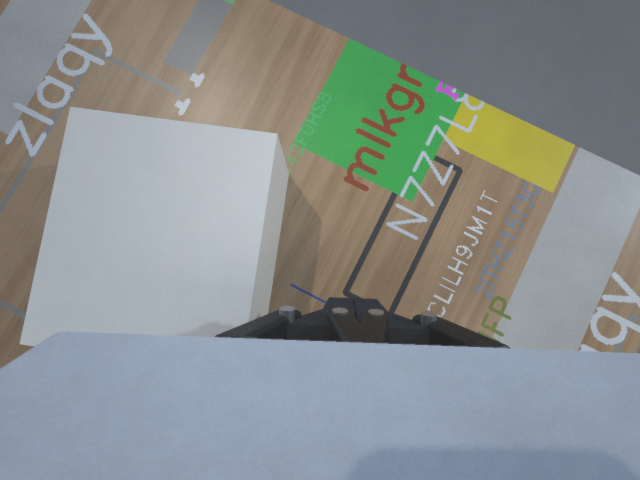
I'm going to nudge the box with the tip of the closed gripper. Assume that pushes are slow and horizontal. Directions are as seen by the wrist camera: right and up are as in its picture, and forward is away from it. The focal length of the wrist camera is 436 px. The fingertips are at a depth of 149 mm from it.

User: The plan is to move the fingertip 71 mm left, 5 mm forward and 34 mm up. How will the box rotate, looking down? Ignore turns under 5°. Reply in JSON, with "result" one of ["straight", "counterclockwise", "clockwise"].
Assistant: {"result": "straight"}

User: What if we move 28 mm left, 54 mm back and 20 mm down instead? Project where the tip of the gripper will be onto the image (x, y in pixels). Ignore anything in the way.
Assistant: (238, 475)

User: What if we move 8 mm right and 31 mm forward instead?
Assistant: (364, 314)

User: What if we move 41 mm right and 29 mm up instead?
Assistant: (471, 244)

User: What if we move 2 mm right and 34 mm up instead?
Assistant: (357, 230)

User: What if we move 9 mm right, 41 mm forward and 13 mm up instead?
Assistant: (365, 280)

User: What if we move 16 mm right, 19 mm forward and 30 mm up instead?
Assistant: (388, 242)
